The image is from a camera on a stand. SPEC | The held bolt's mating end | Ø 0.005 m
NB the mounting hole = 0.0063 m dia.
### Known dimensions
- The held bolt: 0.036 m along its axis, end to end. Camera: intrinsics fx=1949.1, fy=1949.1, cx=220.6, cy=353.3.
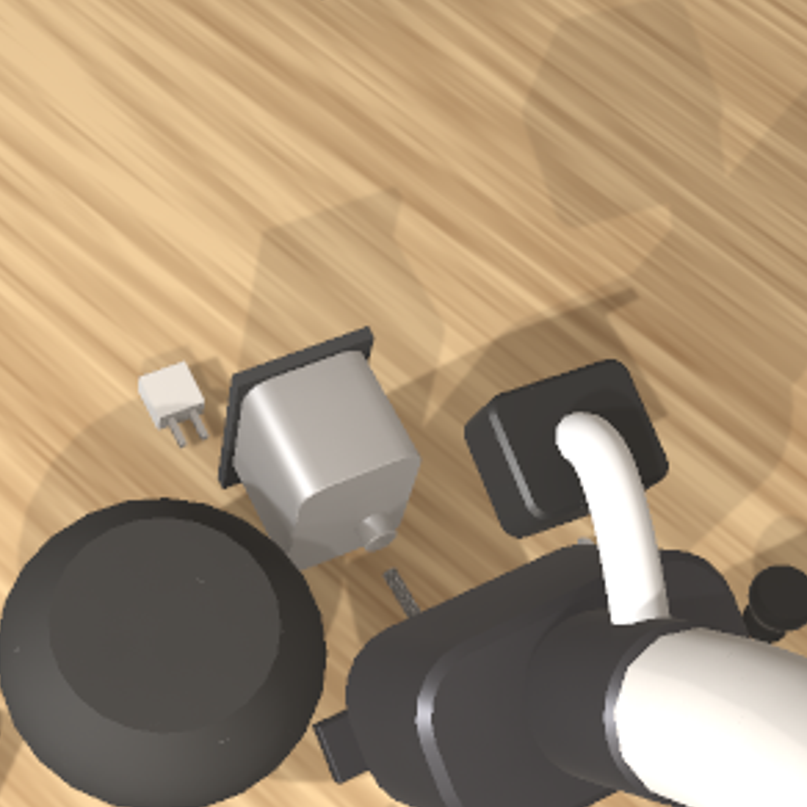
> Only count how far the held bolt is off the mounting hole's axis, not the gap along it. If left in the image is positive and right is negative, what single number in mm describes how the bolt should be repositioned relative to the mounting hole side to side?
-2 mm
